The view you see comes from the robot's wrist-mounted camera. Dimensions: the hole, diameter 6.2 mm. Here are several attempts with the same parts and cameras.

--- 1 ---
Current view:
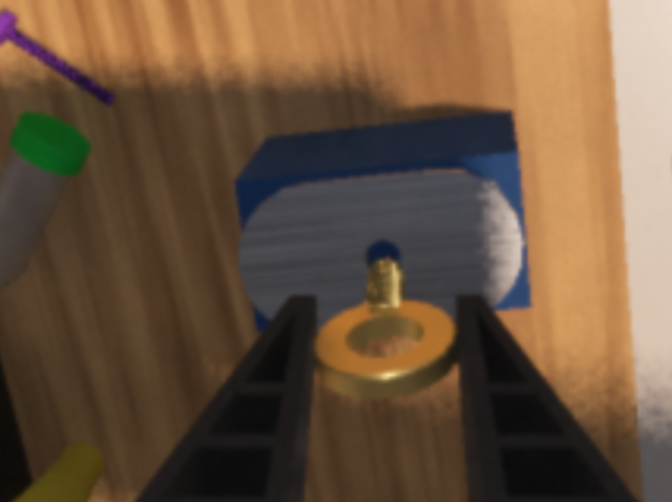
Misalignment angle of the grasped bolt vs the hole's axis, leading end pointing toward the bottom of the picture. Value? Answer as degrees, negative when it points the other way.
-16

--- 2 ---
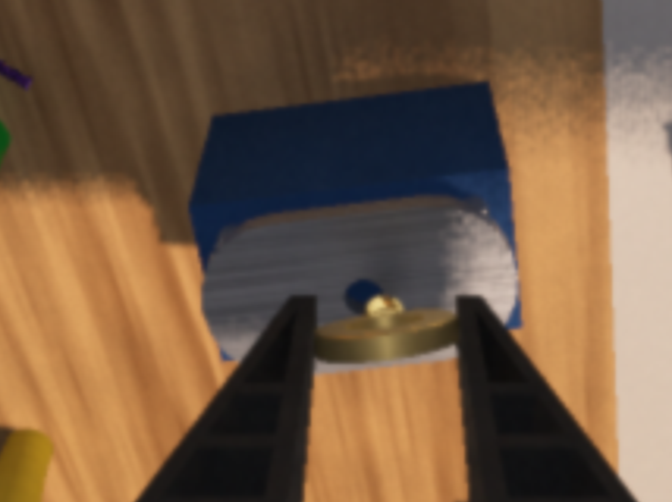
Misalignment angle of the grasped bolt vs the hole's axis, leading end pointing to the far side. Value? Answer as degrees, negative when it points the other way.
19
